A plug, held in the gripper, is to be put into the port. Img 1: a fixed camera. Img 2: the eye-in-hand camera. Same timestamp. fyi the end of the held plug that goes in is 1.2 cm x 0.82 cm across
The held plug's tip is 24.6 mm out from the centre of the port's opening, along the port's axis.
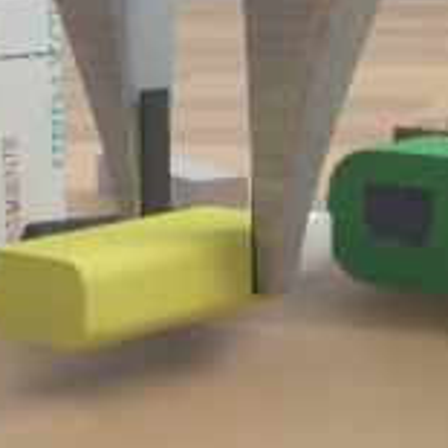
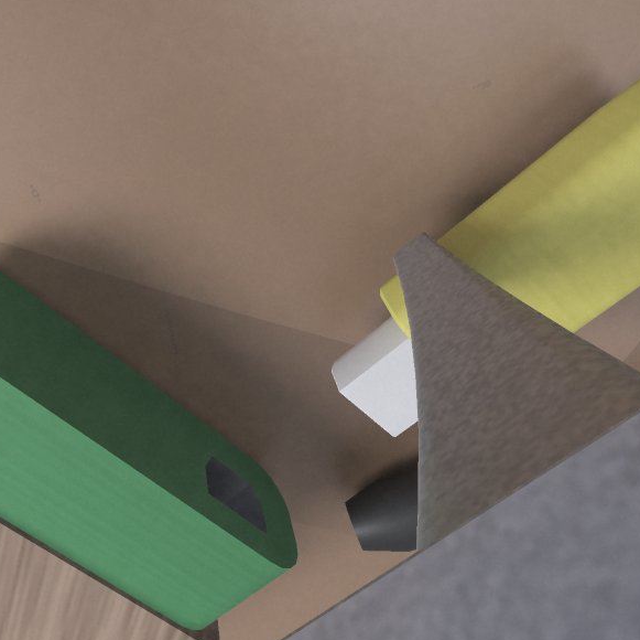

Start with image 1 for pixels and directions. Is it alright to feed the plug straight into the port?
Yes. It's lined up and straight, so guide it straight in.
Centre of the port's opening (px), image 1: (398, 214)
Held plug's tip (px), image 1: (298, 238)
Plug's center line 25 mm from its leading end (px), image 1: (183, 264)
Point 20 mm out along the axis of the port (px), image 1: (318, 233)
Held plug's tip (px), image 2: (358, 396)
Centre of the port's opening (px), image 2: (235, 491)
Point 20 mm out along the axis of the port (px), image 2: (334, 415)
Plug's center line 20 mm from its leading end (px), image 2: (475, 308)
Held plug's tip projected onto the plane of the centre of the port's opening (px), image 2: (234, 491)
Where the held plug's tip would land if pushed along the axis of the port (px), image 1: (399, 214)
